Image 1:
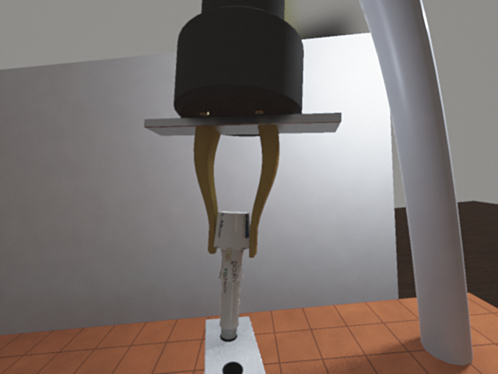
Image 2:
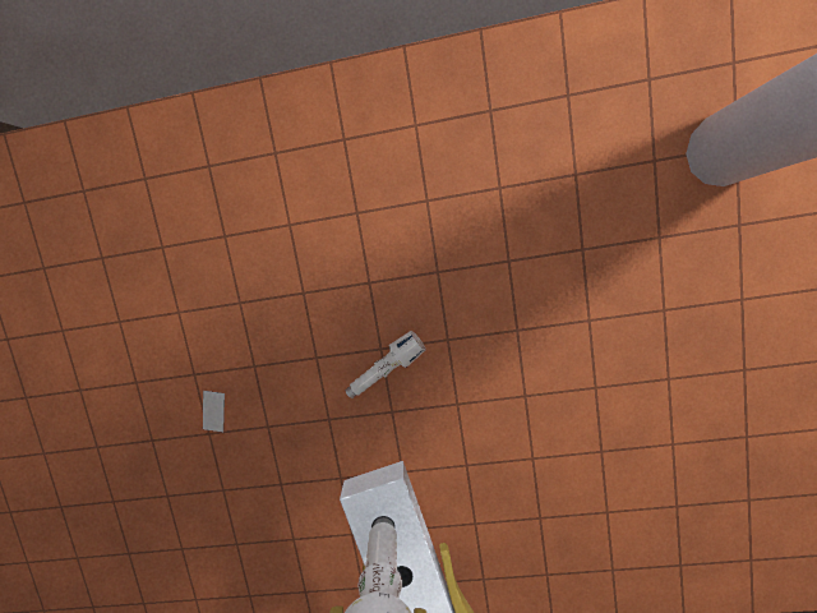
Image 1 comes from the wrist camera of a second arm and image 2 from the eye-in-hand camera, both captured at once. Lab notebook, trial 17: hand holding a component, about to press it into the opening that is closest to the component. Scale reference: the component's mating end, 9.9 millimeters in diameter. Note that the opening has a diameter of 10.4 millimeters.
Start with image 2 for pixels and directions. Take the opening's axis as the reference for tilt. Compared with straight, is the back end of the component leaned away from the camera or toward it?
Toward the camera
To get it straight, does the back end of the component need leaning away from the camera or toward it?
Away from the camera
